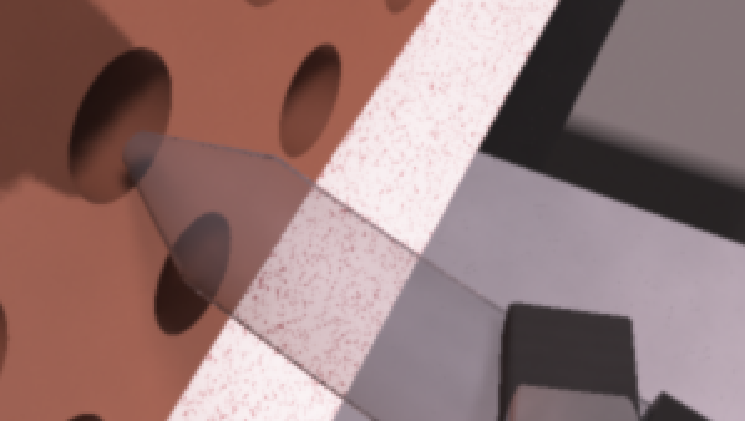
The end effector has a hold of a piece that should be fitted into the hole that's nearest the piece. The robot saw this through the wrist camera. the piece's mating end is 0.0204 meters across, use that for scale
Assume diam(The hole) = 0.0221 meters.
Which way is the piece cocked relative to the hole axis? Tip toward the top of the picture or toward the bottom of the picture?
Up

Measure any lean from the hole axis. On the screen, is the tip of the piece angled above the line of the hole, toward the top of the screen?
Yes

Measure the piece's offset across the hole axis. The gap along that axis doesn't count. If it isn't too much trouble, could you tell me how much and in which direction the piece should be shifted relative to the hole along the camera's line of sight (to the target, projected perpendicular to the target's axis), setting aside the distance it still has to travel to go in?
3.4 mm toward the camera

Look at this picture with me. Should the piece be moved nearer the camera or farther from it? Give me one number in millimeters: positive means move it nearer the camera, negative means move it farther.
+3.4 mm

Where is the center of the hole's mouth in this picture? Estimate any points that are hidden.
(123, 127)

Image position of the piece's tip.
(135, 147)

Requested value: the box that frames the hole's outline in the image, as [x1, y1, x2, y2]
[68, 48, 172, 204]

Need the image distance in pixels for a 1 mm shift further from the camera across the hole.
4.1

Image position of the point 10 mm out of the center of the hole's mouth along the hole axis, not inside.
(181, 152)

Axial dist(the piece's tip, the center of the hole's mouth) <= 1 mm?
Yes

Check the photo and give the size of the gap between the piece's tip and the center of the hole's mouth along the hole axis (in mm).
0.8

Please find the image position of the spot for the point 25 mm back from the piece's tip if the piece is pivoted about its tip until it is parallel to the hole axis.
(288, 212)

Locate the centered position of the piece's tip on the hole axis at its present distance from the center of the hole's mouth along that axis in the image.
(127, 129)
